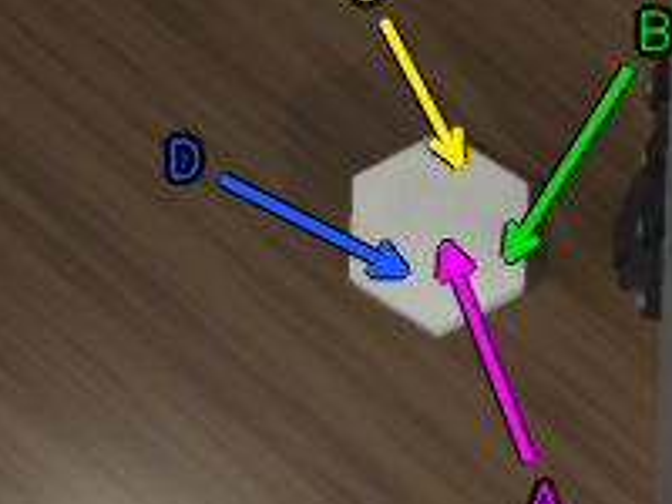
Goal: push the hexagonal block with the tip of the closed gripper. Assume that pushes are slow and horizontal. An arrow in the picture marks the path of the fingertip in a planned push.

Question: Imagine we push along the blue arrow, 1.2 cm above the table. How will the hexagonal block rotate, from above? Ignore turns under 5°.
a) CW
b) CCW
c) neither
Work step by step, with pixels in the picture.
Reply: The push goes from [224, 180] to [401, 271].
In the picture, it goes mostly right.
The center of mass is at [439, 237].
The push's line passes below the center of mass.
Pushing right, below the center of mass, turns it counterclockwise.
Answer: b
